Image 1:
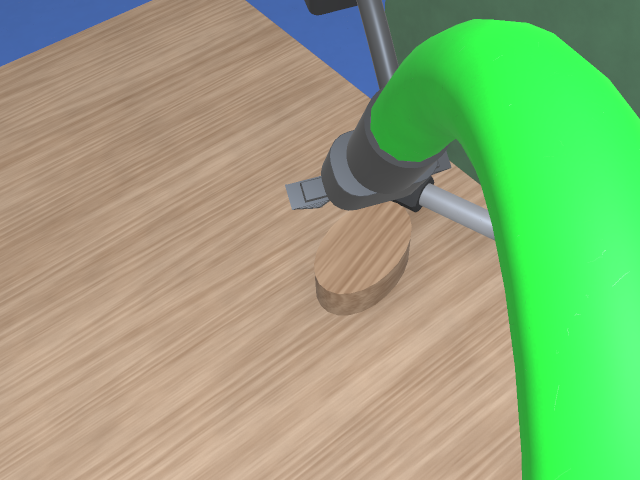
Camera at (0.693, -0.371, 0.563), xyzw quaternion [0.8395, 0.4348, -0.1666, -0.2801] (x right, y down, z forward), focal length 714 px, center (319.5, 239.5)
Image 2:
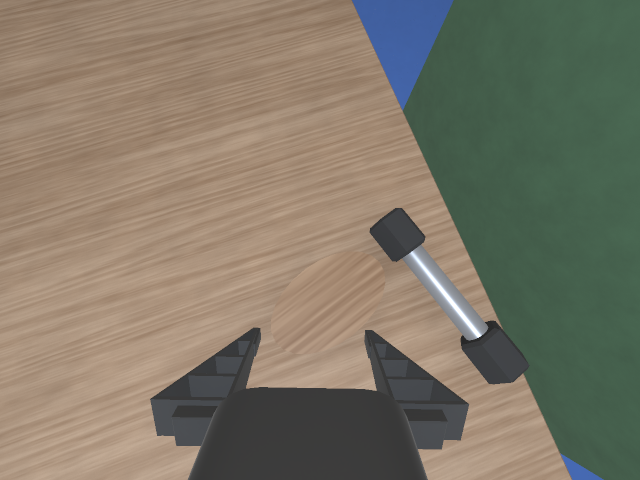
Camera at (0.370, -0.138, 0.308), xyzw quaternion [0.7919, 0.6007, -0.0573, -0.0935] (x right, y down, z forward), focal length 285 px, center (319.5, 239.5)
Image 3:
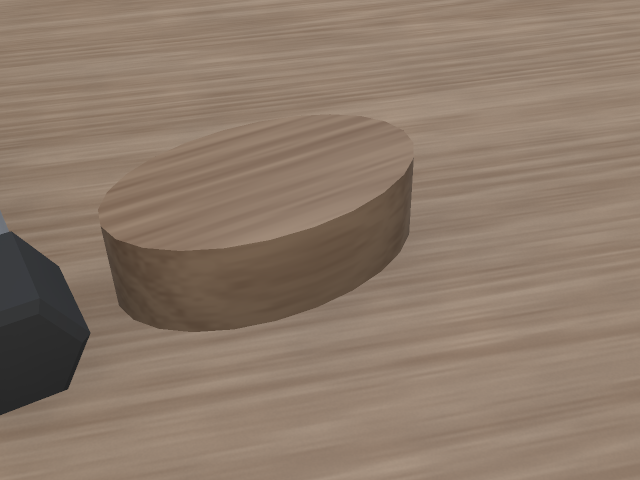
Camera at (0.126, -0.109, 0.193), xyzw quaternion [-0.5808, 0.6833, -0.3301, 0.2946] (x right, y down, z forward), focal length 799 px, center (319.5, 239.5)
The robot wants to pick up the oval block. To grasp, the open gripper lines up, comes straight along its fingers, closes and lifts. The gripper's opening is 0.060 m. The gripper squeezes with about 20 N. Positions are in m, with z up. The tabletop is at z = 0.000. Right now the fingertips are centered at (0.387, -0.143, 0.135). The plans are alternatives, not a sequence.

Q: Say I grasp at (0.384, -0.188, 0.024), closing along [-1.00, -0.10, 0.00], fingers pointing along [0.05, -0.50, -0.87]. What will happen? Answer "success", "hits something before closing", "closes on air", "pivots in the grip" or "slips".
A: slips

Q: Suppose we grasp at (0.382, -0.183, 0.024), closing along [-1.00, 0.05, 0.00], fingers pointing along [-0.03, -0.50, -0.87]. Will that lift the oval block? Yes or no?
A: No

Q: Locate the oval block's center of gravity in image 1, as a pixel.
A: (363, 256)
